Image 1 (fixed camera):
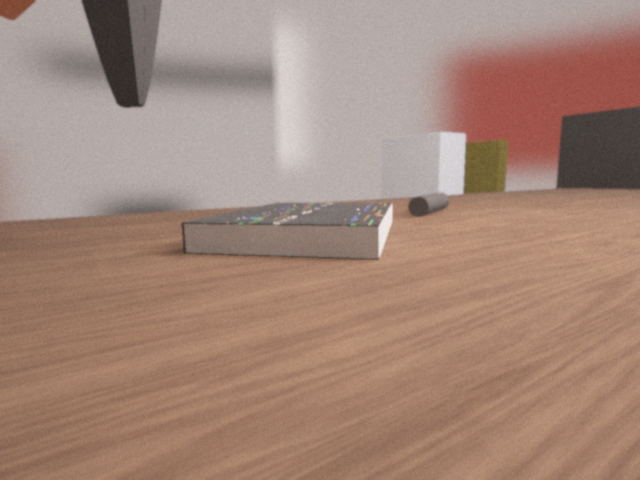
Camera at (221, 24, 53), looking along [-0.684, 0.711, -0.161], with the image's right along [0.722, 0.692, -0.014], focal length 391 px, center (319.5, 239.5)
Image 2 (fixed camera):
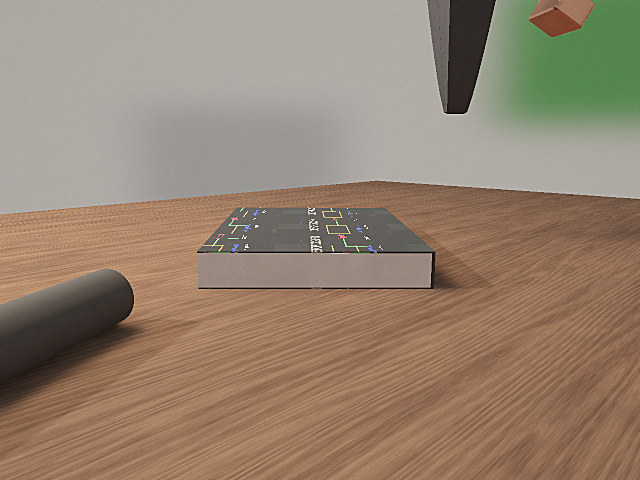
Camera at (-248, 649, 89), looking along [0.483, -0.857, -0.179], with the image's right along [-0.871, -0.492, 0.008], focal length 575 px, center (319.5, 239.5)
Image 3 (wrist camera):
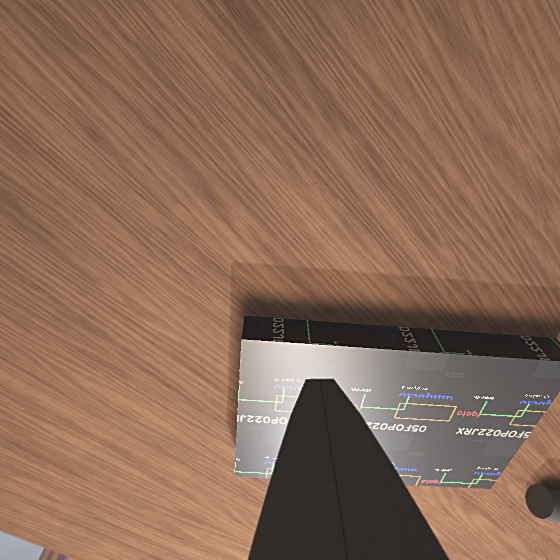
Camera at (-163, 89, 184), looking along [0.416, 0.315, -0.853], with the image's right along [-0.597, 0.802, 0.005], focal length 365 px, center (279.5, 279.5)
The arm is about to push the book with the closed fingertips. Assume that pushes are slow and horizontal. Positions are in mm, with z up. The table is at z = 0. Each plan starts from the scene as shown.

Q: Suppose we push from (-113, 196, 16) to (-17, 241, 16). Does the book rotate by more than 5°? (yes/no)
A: yes

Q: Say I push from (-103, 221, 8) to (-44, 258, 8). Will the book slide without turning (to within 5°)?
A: No.

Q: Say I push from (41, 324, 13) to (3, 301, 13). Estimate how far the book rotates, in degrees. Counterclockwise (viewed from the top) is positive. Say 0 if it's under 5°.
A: 0

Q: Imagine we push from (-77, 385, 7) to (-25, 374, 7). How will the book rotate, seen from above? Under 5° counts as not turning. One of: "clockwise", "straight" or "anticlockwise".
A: clockwise

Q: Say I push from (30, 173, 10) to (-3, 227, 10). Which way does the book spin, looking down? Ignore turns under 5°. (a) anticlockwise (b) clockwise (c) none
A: c

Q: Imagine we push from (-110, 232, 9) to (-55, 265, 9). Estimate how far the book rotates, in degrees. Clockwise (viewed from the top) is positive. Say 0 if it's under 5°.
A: 0
